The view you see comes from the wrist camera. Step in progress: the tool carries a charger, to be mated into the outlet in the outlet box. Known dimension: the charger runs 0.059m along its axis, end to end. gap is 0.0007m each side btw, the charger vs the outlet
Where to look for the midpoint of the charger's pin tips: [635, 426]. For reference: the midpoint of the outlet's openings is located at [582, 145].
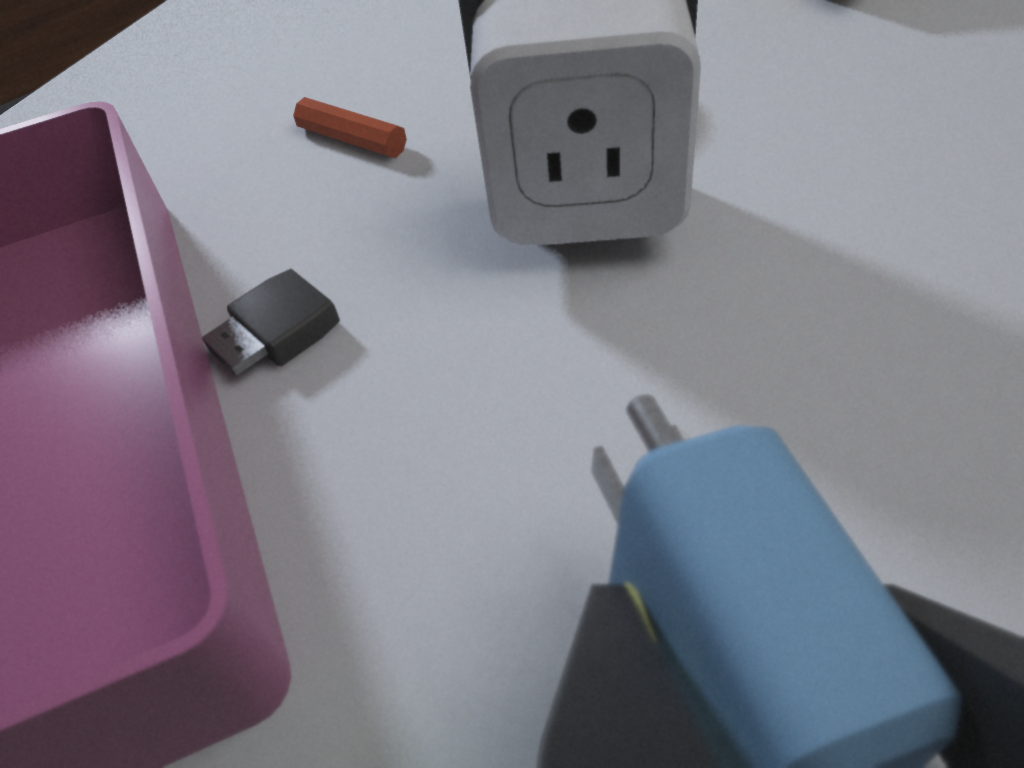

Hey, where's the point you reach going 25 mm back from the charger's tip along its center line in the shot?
[709, 559]
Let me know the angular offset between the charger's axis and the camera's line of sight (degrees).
58°
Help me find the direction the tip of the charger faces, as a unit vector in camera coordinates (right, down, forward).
[-0.33, -0.71, 0.62]
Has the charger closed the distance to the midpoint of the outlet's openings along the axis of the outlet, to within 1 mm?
no
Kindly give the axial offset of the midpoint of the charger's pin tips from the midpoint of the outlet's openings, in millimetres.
74.3 mm
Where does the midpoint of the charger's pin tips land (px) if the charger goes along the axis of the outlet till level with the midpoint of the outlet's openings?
[603, 143]
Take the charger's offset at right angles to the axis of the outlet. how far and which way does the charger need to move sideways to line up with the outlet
4.4 mm left
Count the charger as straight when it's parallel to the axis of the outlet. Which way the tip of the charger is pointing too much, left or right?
It points too much to the left.
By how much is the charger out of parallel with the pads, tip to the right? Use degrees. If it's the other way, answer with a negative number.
-19
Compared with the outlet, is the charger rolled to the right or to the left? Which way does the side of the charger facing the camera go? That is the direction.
right
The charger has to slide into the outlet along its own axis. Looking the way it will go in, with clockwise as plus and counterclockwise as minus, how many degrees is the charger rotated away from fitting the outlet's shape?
+6°
